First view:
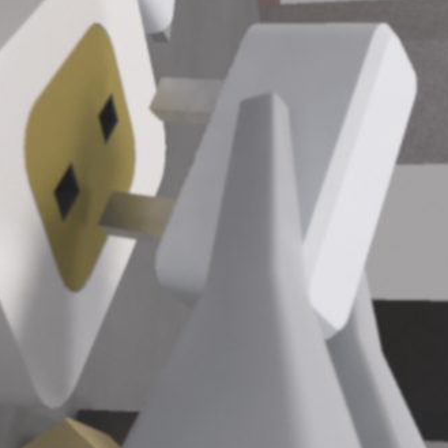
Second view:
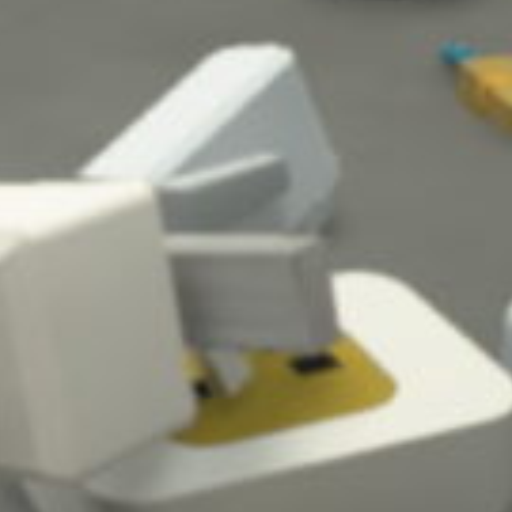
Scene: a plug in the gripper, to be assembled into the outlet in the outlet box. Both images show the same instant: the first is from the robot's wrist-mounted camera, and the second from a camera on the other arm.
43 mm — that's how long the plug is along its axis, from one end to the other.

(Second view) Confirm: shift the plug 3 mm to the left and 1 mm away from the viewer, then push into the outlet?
Not yet. Tilt the plug's tail end 22 degrees to the right and 3 degrees away from the viewer, pivoting on its tip. Turn it 27 degrees clockwise, as seen from its tail end. Then make that move, and guide it straight in.

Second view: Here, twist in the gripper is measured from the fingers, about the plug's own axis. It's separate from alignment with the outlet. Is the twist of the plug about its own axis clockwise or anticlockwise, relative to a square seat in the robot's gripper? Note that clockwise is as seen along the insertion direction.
clockwise
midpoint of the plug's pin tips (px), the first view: (134, 154)
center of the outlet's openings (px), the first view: (89, 152)
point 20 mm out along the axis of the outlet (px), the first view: (206, 150)
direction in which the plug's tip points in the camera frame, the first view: [-0.85, -0.10, 0.52]
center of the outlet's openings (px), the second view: (254, 377)
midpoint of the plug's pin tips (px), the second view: (273, 344)
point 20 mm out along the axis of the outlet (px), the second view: (255, 268)
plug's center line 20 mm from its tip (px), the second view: (227, 243)
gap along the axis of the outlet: 7 mm
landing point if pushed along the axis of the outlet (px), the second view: (272, 380)
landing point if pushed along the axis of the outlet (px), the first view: (96, 155)

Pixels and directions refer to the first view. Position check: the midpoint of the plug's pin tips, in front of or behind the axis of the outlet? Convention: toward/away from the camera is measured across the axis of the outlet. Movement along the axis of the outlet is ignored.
behind

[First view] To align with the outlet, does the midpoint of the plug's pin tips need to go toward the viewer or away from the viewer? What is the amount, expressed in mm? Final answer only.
3 mm toward
